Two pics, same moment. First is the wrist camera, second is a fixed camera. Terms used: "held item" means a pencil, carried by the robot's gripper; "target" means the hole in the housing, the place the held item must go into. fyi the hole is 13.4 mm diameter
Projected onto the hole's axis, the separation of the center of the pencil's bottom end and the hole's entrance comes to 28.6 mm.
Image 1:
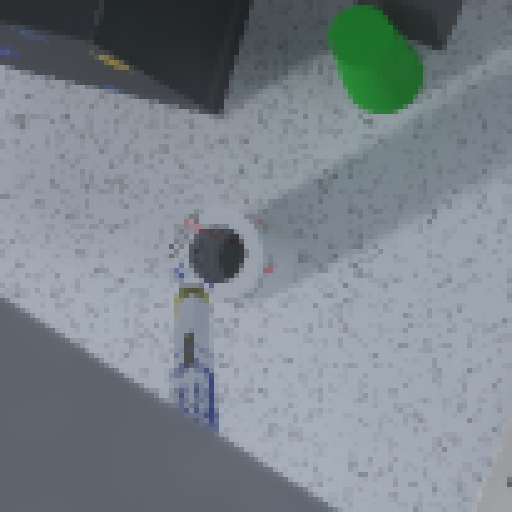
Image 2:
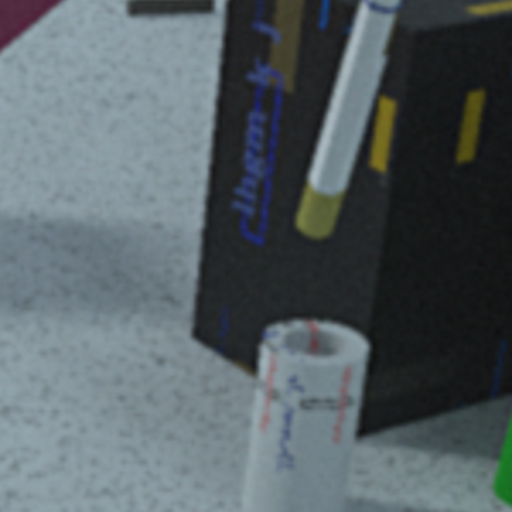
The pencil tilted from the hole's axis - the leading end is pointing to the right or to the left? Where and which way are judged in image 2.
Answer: Left
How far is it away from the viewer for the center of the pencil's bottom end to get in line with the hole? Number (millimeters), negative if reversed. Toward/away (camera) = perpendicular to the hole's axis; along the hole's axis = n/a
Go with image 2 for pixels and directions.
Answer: 10.1
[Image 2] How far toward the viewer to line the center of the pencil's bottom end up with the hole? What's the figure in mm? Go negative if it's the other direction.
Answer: -10.1
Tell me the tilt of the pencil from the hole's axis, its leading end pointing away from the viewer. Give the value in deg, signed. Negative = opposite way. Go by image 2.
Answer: 17.7
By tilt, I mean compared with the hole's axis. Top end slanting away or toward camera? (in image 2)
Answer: toward
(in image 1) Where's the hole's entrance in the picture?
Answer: (216, 254)
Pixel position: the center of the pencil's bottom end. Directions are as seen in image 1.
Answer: (192, 301)
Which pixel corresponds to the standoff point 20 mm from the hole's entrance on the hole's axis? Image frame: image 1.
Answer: (192, 251)
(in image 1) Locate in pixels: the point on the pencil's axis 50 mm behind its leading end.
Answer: (193, 362)
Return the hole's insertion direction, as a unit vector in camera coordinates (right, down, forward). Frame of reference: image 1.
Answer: [0.27, -0.05, 0.96]
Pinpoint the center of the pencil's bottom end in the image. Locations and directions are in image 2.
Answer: (313, 228)
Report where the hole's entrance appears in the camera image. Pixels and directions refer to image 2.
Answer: (315, 342)
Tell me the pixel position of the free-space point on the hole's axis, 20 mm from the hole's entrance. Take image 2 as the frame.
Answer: (327, 252)
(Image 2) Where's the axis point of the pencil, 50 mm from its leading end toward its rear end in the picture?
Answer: (378, 14)
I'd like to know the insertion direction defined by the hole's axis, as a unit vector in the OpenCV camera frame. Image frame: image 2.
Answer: [-0.04, 0.85, 0.53]
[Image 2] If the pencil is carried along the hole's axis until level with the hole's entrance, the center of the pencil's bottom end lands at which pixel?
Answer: (295, 361)
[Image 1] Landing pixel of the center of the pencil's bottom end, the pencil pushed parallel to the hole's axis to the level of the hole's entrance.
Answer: (226, 300)
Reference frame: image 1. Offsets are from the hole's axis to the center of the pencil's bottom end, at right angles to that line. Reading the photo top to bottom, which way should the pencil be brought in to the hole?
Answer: Toward the top
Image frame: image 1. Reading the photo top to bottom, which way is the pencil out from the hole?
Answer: Toward the bottom
